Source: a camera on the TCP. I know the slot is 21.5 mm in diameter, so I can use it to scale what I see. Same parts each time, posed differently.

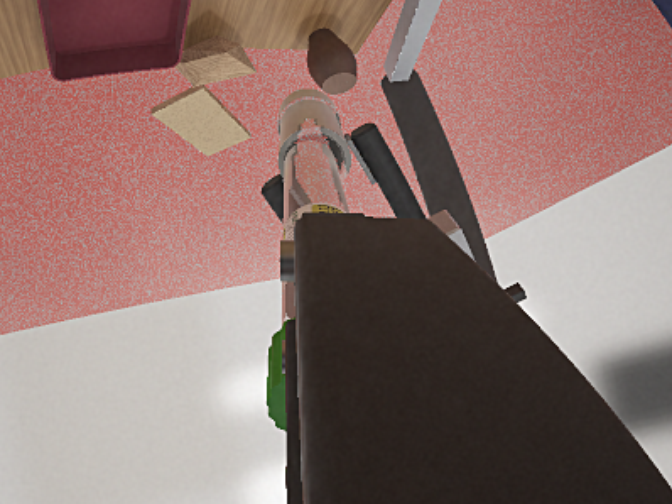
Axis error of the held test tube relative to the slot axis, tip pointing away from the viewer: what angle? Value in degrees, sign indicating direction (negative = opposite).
0
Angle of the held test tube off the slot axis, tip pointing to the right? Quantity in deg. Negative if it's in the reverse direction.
0
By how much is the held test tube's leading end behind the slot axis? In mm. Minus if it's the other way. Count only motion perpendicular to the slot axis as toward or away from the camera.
0.4
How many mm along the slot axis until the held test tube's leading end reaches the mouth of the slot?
0.1 mm

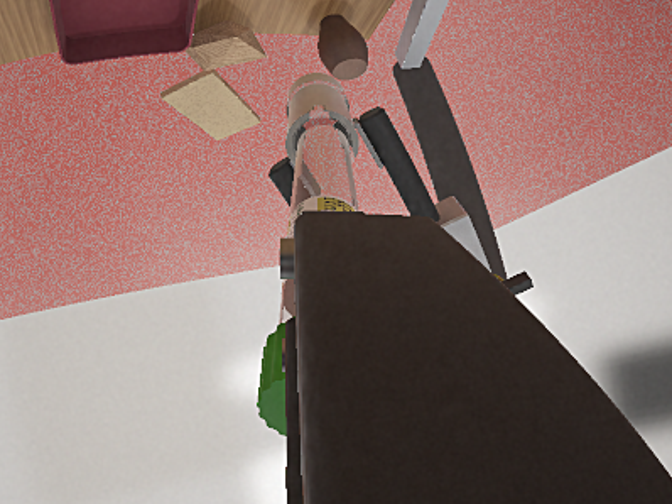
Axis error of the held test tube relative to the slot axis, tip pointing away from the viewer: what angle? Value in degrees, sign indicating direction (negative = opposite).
-2
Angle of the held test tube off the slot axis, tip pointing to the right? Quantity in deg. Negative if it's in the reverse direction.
2
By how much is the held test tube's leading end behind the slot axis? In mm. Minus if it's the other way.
0.1
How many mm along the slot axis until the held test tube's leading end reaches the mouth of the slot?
3.0 mm

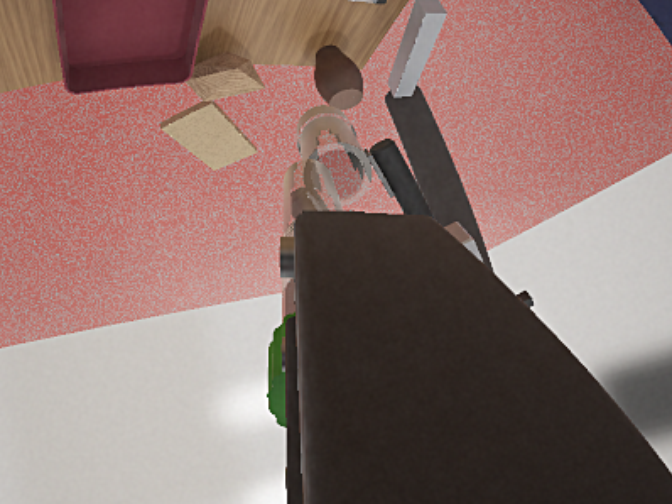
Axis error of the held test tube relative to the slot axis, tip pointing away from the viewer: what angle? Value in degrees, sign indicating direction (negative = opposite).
3
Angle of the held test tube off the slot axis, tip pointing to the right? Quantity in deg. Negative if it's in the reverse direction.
-1
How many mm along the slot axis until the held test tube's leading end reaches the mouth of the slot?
6.3 mm

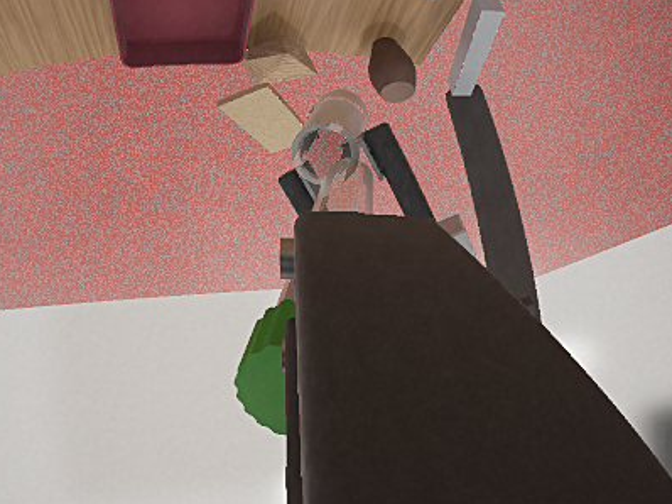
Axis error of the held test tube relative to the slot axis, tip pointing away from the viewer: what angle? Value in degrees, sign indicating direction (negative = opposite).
3
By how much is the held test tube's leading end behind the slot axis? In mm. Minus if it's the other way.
3.9
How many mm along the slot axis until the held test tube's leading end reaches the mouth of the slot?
11.4 mm

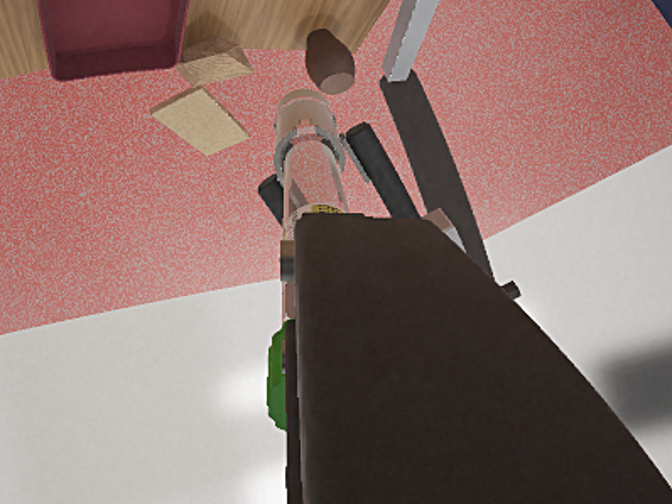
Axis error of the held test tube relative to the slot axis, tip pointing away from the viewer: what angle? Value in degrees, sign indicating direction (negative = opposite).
0
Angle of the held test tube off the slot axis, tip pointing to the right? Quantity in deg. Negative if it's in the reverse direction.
0
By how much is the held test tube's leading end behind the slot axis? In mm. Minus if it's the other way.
0.0
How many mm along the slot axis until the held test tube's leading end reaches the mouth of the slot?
2.8 mm

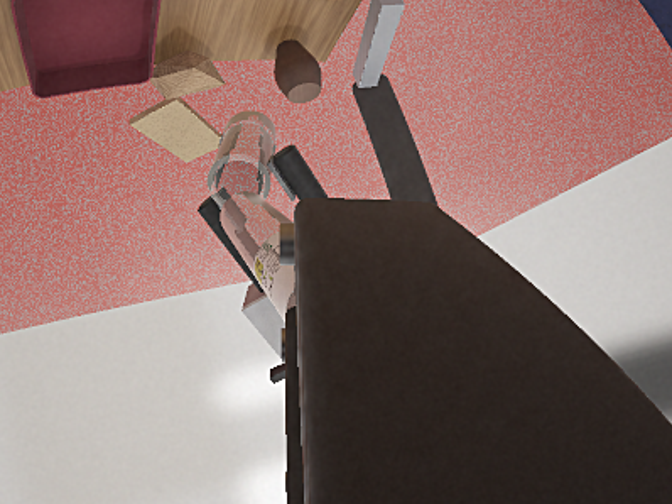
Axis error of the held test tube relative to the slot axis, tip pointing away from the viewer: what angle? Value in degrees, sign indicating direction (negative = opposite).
16
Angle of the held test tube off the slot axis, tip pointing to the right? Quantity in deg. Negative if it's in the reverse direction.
-14
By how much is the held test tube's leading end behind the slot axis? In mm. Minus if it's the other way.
2.1
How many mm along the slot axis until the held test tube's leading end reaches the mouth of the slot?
24.5 mm

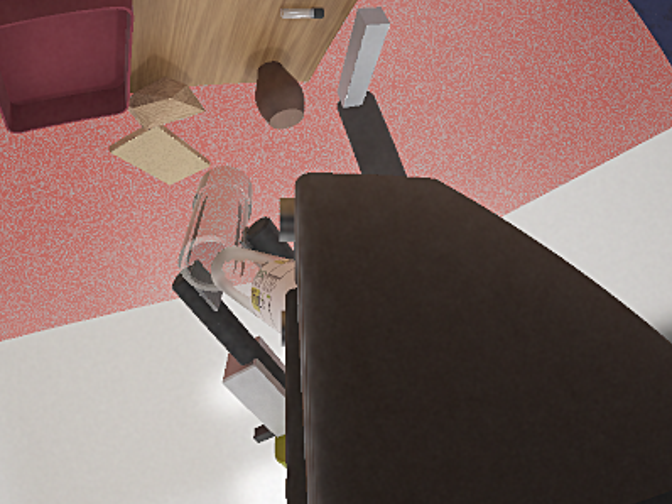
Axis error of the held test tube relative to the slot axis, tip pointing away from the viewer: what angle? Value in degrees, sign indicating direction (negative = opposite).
30
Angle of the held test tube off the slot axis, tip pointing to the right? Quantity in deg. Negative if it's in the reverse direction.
-14
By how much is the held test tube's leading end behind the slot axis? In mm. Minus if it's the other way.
-2.9
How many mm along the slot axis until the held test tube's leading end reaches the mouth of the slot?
5.7 mm
